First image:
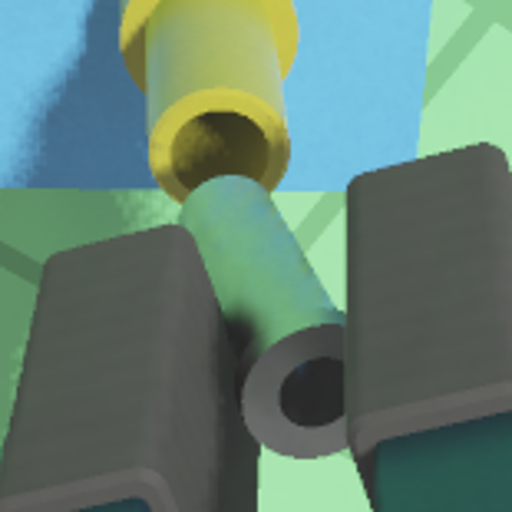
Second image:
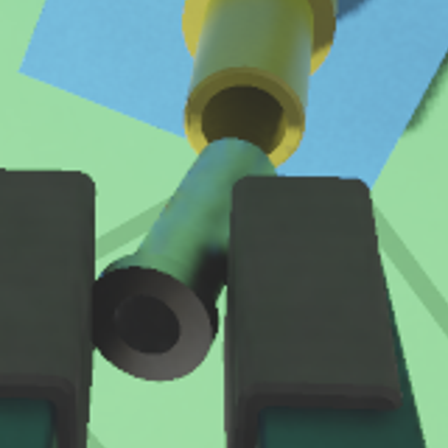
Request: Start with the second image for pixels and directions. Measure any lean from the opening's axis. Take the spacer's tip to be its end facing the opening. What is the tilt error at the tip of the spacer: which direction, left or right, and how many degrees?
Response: Right, 12°
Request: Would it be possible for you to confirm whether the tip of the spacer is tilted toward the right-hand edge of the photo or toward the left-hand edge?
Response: It is tilted toward the right-hand edge.
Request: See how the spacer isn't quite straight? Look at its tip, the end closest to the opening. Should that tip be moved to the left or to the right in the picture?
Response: Left
